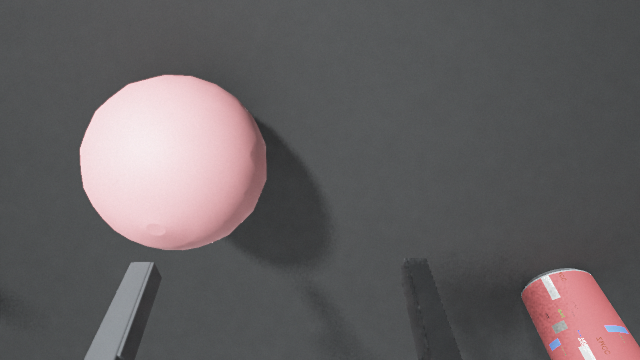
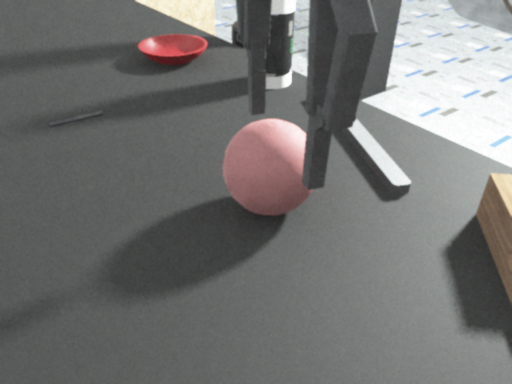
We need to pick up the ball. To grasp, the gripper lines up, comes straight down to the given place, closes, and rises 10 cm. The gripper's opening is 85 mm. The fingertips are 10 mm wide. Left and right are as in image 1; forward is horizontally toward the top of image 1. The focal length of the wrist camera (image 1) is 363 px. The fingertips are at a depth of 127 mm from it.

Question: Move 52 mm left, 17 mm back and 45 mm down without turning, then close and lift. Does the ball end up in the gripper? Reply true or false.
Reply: false

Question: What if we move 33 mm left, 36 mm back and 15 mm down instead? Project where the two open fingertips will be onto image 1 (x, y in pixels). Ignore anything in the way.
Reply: (118, 288) and (310, 285)

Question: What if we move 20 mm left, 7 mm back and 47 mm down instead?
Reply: (149, 191) and (335, 189)
